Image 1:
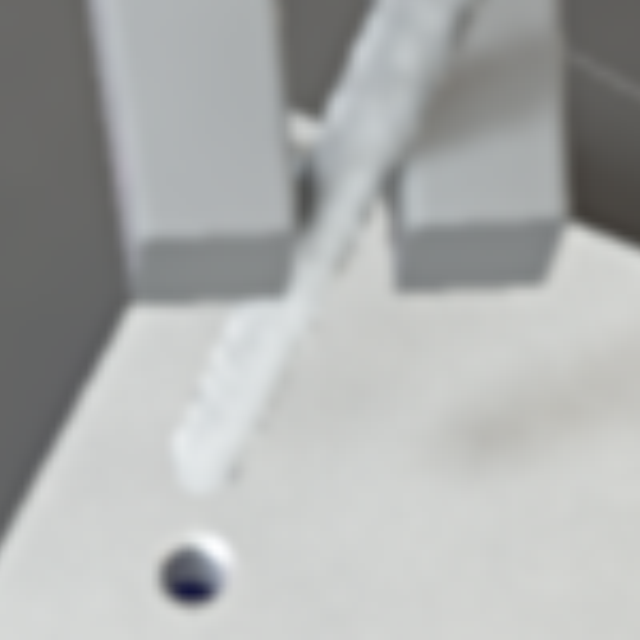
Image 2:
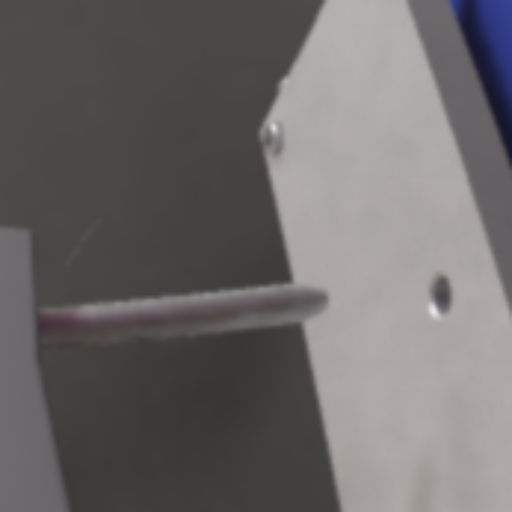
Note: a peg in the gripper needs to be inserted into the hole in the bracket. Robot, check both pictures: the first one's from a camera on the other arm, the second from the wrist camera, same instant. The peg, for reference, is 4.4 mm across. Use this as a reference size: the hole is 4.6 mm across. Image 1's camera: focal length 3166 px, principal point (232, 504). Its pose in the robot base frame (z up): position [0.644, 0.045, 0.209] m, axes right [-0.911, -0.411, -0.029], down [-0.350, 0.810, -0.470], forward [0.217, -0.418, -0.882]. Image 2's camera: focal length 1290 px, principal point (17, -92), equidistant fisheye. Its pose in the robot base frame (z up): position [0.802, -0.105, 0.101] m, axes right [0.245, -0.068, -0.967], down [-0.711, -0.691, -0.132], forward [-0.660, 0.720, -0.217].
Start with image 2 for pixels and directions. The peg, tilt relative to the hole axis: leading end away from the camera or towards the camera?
Towards

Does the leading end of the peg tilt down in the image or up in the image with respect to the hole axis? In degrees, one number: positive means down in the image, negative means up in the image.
-6
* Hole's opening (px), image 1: (193, 572)
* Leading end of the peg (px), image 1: (198, 474)
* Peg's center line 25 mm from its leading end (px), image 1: (284, 298)
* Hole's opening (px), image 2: (439, 296)
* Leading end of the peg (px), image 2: (325, 299)
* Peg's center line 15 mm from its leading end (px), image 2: (193, 315)
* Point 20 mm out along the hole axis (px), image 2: (280, 301)
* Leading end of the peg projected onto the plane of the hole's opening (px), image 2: (440, 295)
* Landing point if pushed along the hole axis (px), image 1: (192, 572)

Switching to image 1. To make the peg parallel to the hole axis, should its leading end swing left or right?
Right
